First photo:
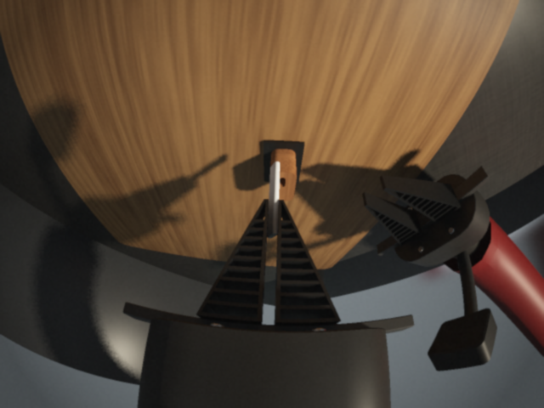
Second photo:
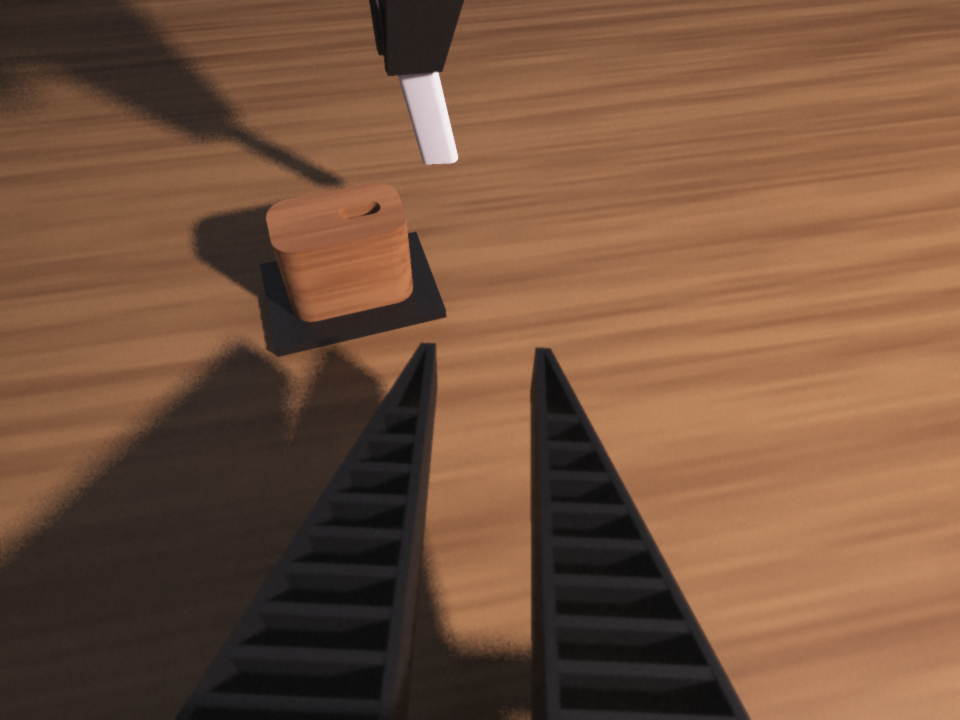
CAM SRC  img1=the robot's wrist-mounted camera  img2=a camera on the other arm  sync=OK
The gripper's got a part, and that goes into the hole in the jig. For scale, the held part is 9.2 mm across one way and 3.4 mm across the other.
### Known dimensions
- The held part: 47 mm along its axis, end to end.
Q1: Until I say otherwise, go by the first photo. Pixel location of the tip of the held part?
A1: (274, 165)

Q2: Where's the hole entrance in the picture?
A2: (282, 182)

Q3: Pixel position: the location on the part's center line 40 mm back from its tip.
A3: (272, 223)

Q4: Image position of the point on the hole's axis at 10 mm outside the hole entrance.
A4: (282, 193)

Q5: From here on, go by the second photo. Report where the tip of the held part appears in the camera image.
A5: (440, 160)

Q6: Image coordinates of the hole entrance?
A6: (359, 210)

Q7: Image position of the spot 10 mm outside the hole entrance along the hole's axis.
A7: (354, 177)

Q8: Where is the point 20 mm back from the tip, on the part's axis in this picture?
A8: (422, 92)

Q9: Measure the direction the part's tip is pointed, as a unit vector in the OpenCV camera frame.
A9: [0.16, 0.54, 0.83]

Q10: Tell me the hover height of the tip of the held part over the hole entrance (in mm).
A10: 5.4 mm

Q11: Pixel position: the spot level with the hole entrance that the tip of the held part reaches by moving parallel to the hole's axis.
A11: (441, 177)

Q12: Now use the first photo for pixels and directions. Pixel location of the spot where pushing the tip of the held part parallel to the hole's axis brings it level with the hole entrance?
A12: (275, 159)

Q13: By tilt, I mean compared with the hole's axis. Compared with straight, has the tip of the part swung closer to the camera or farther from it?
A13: closer

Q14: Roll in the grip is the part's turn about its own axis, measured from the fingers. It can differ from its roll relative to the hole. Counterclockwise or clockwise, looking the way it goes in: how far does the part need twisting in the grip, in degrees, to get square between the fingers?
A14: counterclockwise, 24 degrees

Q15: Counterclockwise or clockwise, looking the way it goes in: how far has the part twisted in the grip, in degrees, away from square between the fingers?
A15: clockwise, 24 degrees

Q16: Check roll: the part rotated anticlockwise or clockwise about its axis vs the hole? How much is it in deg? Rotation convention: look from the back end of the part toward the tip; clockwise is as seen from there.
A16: Clockwise, 24°

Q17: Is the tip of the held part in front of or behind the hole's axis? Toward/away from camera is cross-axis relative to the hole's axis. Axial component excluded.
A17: In front

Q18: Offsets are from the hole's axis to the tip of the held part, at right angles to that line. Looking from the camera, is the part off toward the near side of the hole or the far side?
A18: Near side

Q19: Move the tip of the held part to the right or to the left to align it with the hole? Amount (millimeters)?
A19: Right, 5.3 mm

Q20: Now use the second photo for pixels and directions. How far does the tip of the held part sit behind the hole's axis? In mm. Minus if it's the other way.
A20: 9.8

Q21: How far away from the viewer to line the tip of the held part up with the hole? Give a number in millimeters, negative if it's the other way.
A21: -9.8
